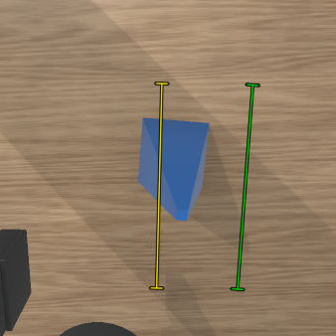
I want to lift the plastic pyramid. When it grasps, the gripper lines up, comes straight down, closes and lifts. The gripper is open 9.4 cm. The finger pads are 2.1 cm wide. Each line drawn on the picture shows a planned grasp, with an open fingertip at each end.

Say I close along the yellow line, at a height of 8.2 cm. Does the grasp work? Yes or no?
Yes
